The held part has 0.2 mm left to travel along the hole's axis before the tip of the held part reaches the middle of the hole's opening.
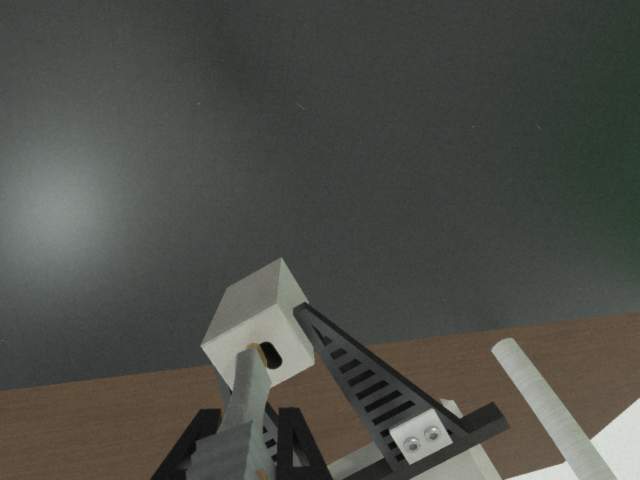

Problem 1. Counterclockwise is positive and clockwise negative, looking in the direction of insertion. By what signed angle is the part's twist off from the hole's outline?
-8°
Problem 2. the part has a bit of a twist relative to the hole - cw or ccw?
cw
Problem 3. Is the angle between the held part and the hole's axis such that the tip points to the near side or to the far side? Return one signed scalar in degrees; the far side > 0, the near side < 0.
0
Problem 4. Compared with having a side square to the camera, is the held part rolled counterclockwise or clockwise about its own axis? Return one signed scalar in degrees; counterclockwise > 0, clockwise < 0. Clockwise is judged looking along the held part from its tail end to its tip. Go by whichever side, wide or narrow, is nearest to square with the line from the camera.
32
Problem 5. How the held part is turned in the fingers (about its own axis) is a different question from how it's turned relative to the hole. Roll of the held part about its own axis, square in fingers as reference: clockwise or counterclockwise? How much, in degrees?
22° counterclockwise
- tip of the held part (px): (256, 355)
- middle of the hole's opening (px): (269, 355)
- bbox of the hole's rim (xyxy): [256, 341, 282, 369]
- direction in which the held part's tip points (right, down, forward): [-0.05, -0.22, 0.97]
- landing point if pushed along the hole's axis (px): (256, 355)
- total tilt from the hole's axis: 0°
